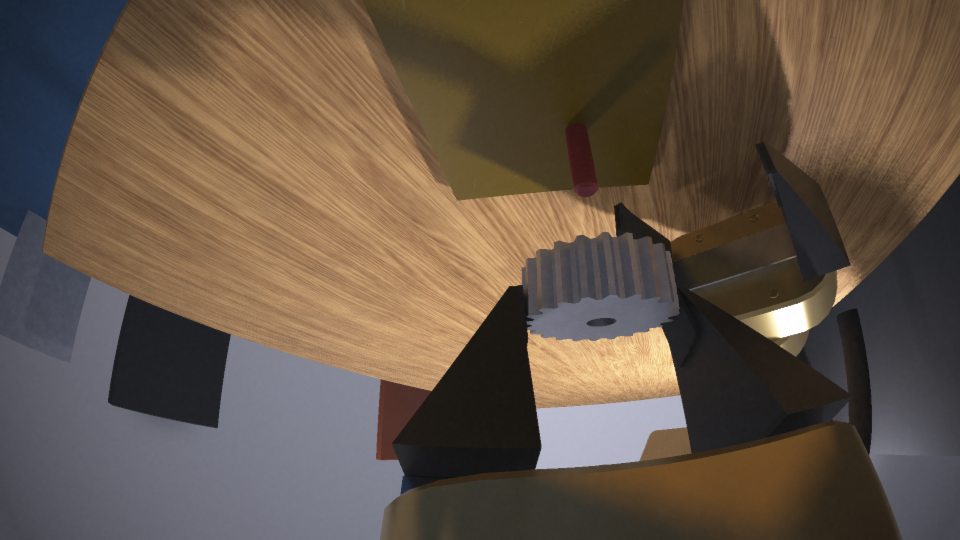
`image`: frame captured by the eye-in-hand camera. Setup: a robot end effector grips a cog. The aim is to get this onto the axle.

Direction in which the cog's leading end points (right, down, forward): [0.02, -0.91, 0.41]
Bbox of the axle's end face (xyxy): [577, 187, 595, 197]
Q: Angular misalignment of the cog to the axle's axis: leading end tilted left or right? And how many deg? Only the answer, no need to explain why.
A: 0 deg
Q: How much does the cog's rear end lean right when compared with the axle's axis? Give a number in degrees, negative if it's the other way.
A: 0
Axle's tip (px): (586, 192)
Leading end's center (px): (596, 269)
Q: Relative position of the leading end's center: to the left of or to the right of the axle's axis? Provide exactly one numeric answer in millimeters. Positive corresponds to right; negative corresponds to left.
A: 0.0
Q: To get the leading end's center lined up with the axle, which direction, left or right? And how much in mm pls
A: 0.0 mm
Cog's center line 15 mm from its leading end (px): (600, 313)
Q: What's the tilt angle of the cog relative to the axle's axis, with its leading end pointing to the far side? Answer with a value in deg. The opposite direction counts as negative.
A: 0
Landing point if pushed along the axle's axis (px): (586, 192)
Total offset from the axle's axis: 0.1 mm
